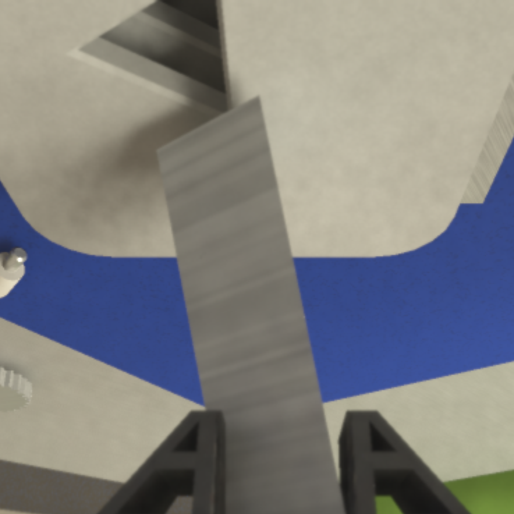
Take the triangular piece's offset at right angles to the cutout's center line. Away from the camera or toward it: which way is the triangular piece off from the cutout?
away
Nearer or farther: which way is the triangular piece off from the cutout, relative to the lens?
Farther
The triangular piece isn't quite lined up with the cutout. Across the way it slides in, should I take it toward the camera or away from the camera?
toward
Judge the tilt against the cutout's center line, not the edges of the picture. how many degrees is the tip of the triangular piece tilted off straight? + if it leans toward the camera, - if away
+11.8°
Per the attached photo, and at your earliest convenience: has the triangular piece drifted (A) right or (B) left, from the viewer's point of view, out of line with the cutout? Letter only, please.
A
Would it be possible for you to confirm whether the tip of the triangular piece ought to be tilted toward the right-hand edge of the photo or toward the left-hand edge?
It ought to be tilted toward the right-hand edge.
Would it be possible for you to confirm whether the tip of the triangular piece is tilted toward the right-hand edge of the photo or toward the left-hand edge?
It is tilted toward the left-hand edge.
